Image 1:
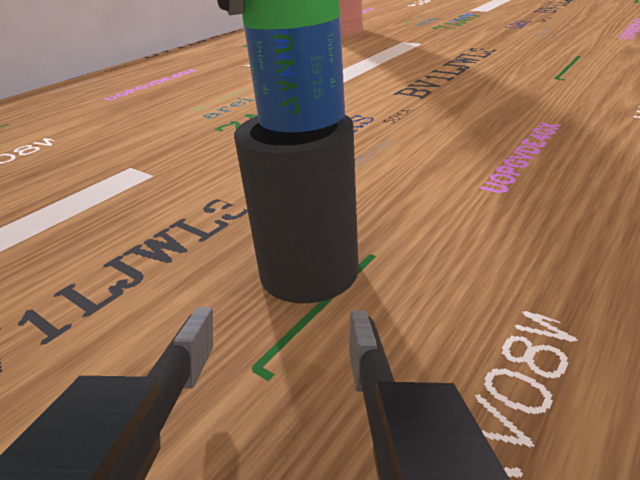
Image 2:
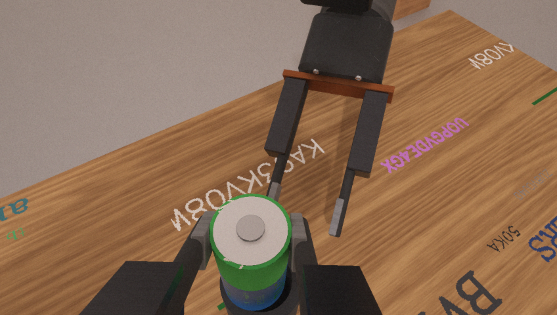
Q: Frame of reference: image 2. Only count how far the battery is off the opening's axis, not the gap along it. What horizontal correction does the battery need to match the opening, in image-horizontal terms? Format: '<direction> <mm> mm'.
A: right 4 mm

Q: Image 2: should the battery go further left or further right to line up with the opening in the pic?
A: further right

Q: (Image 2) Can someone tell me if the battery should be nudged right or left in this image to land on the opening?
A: It should be nudged right.
